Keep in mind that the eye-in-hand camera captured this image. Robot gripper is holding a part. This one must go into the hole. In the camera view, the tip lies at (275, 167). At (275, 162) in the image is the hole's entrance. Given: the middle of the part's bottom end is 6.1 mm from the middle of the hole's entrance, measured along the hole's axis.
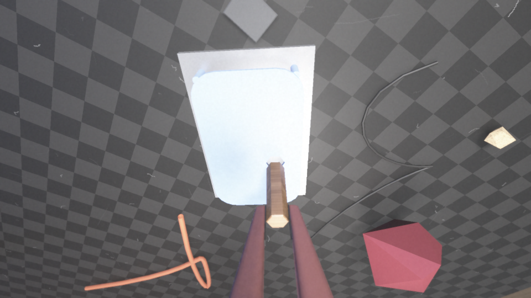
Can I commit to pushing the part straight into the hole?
Yes. It's lined up and straight, so slide it straight in.
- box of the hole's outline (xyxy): [266, 156, 284, 169]
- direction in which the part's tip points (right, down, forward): [0.01, -0.59, 0.80]
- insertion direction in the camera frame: [0.01, -0.60, 0.80]
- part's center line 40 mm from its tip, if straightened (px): (276, 209)
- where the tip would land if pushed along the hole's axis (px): (275, 162)
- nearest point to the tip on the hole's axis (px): (275, 167)
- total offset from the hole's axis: 0.3 mm
